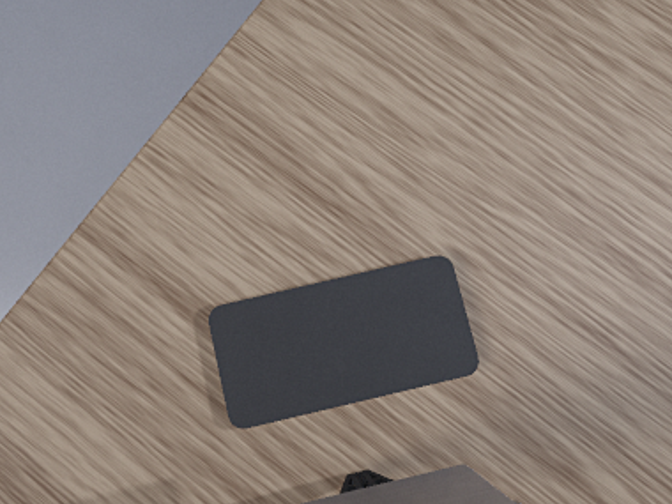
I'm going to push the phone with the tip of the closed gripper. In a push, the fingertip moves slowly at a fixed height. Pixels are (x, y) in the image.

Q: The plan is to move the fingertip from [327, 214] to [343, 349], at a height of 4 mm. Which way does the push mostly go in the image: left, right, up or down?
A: down

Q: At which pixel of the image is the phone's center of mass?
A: [342, 339]

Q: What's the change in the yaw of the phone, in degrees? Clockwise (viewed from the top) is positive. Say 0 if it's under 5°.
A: 0
